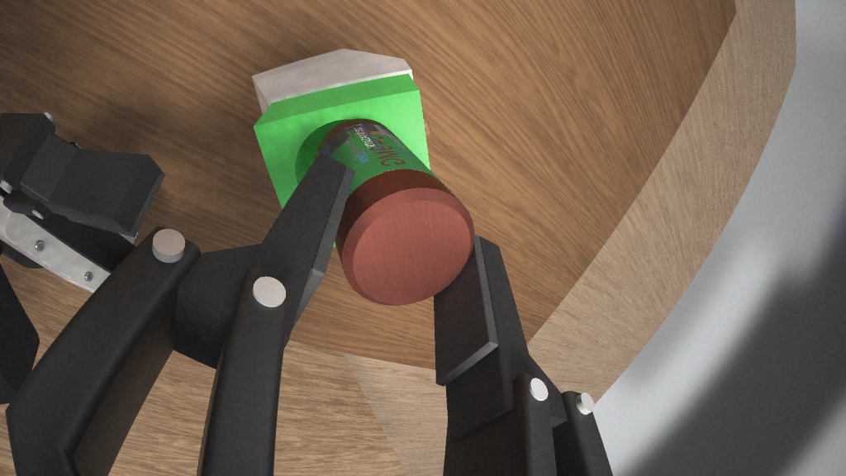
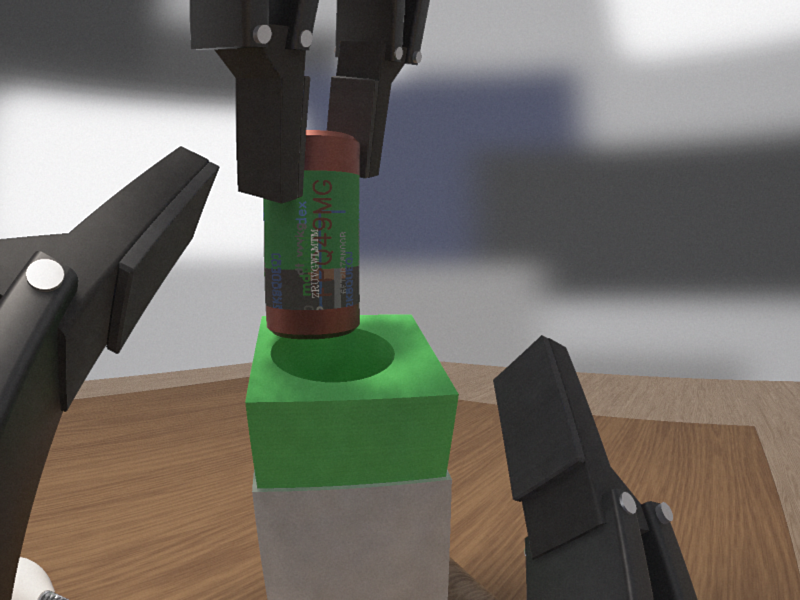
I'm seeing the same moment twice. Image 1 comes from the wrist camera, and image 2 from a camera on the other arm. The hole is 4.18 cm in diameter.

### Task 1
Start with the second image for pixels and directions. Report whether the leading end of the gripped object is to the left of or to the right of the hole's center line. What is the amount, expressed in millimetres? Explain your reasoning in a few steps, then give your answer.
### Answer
Leading end at x=313, y=329, hole at x=332, y=350
Gap along the axis ≈ 5.5 mm
Pushed straight in, it lands at x=313, y=344
Its miss has a component of 19.2 px to the left
Scale that way ≈ 2.94 px/mm
Offset = 19.2 / 2.94 = 6.5 mm
Answer: Left, 6.5 mm
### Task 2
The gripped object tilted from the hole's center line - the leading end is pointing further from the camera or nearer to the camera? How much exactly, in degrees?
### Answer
Nearer, 12°
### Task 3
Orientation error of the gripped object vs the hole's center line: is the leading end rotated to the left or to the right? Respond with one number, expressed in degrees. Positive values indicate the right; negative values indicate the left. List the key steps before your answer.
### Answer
Leading end at x=313, y=329
50 mm back along its center line: x=311, y=180
If it were straight, that would be at x=315, y=180
The difference has a component of 4.9 px to the left
At about 3.12 px/mm, that's 4.9 / 3.12 = 1.6 mm
Its tail end leans asin(1.6 / 50) = 2° that way, so its leading end points to the right
Answer: 2
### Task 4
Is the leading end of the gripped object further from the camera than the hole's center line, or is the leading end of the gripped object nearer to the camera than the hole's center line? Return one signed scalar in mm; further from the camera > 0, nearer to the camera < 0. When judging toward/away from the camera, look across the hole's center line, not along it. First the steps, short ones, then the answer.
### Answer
The second image: leading end at x=313, y=329, hole at x=332, y=350
The first image: leading end at x=357, y=159, hole at x=348, y=170
Let g be the gap along the axis, d the offset away from the second image's camera, and s the offset to the right in the second image
s ≈ -6.5 mm
In the second image it looks 7.0 mm out along the axis: 0.89 g + 0.45 d + 0.01 s = 7.0
In the first image it looks 3.2 mm across the axis (right is positive): 0.97 d + 0.22 s = 3.2
Solving: g = 5.5 mm, d = 4.8 mm
Answer: 4.8
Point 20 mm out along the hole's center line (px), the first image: x=347, y=196
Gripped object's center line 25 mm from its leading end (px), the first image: x=373, y=186
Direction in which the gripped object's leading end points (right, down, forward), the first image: [-0.34, -0.51, 0.79]
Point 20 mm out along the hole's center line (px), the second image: x=333, y=294
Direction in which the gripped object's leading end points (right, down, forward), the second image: [-0.01, 0.99, 0.15]
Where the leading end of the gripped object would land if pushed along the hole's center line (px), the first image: x=357, y=153
